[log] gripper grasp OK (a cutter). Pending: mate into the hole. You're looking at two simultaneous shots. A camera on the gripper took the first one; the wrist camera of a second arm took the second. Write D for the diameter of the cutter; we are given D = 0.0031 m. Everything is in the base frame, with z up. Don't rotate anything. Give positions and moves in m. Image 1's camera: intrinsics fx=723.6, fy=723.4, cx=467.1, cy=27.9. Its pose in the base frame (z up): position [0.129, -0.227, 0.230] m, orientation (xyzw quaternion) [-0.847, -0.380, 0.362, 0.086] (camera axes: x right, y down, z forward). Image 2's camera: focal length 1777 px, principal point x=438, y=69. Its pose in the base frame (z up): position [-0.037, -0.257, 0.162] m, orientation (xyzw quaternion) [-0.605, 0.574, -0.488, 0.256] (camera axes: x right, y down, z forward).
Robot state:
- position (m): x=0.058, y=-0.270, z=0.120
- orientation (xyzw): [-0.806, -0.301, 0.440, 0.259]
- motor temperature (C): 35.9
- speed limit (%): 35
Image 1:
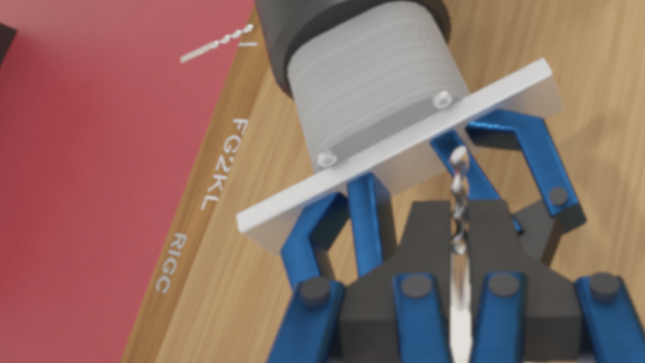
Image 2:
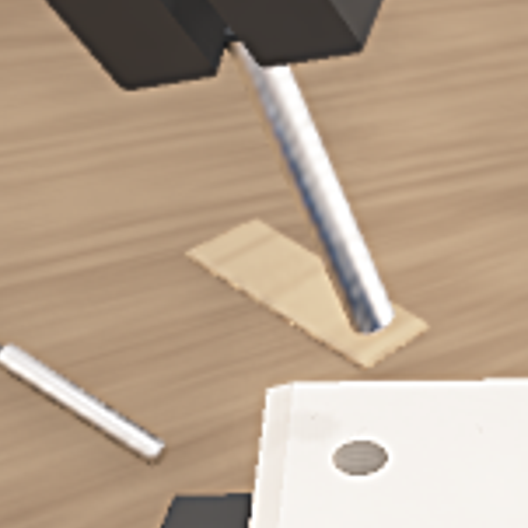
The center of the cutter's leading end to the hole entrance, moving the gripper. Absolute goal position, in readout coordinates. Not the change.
x=0.056, y=-0.272, z=0.111
